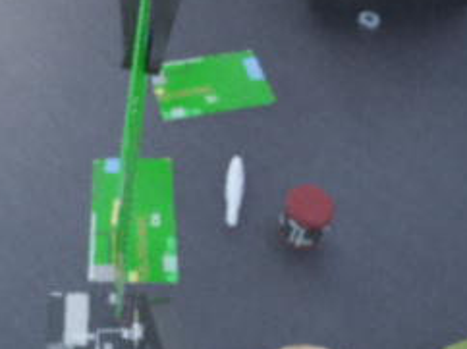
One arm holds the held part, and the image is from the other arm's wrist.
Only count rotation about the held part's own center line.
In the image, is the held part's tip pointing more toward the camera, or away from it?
toward
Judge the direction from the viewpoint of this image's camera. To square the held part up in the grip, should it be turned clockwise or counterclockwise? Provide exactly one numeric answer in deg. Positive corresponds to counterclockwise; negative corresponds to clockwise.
-13
